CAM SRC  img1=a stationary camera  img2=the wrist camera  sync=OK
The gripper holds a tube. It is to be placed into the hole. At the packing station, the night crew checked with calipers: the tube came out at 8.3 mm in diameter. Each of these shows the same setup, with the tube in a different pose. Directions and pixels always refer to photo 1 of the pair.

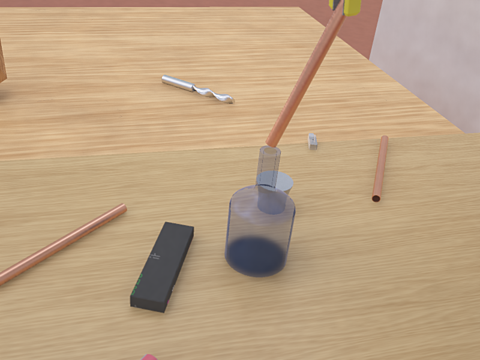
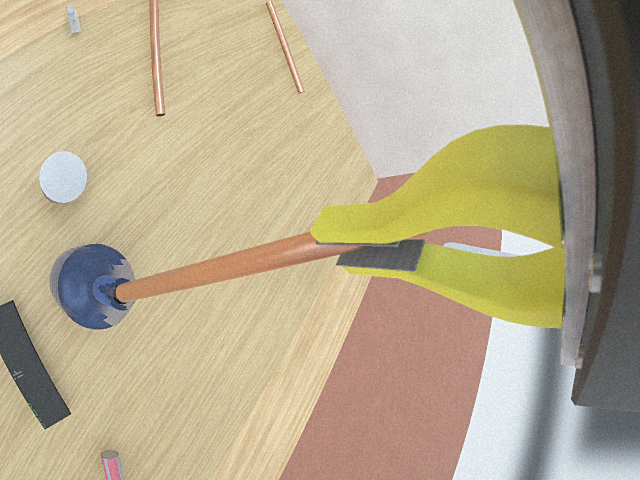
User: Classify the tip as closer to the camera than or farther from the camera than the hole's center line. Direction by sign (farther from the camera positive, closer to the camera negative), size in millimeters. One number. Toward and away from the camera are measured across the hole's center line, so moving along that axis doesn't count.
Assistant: 1
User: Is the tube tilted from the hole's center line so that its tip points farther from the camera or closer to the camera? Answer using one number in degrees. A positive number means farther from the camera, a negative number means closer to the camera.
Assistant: -4
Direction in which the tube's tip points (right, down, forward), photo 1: [-0.41, 0.78, 0.47]

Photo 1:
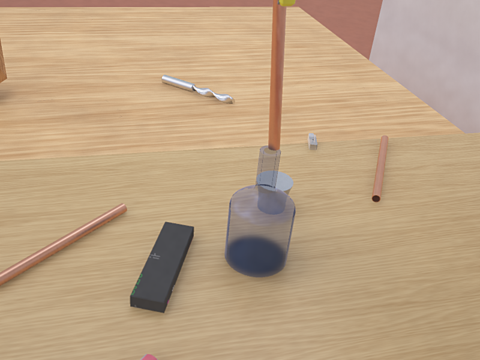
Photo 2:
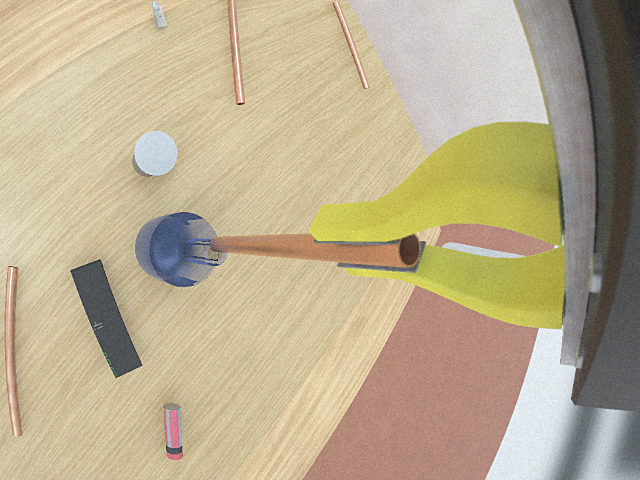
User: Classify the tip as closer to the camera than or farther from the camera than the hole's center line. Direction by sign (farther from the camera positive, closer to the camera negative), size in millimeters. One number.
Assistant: 4
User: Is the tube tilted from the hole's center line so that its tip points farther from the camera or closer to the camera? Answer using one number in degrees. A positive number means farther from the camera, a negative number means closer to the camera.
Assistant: -2
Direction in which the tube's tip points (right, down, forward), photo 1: [0.00, 0.86, 0.51]

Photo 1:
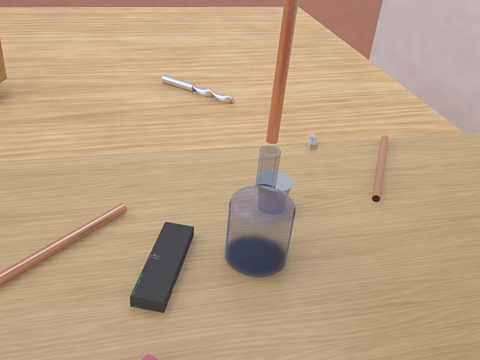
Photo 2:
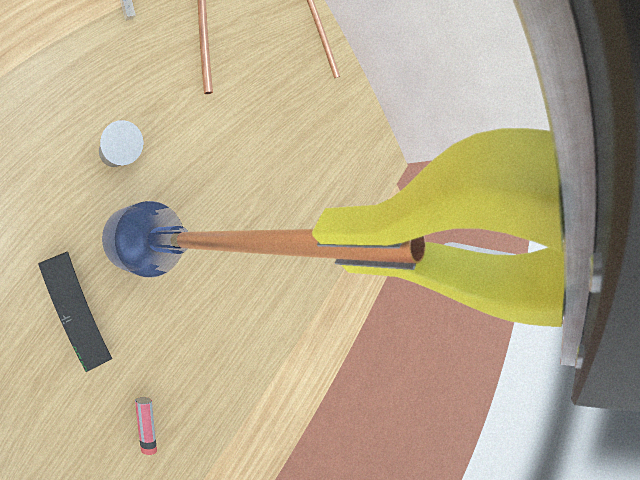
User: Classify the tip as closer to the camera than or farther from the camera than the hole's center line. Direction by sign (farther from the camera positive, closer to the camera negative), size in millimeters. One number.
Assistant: 0
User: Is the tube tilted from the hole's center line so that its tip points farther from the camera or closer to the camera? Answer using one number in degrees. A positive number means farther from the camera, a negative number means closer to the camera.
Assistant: 0
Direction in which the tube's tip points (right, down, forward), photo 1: [-0.09, 0.83, 0.55]

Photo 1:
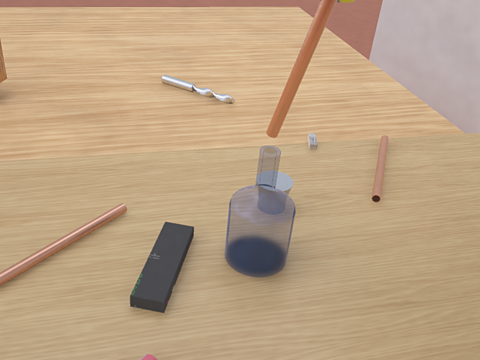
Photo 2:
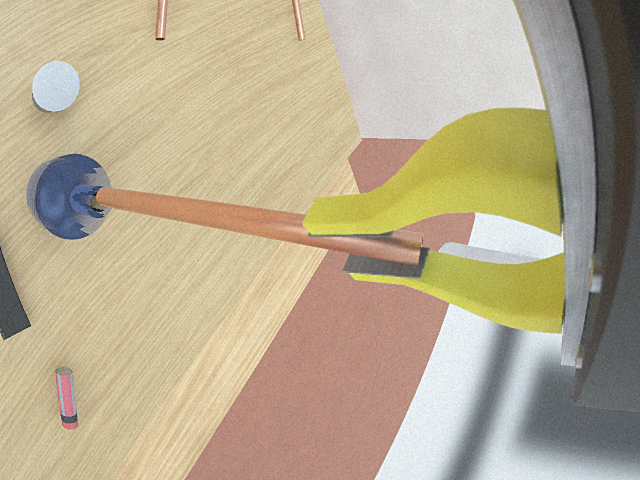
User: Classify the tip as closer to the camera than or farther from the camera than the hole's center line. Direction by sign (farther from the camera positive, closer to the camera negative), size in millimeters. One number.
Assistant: 3
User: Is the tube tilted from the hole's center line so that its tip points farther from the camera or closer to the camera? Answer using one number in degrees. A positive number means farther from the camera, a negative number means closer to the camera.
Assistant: 7
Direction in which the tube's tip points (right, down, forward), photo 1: [-0.29, 0.71, 0.64]
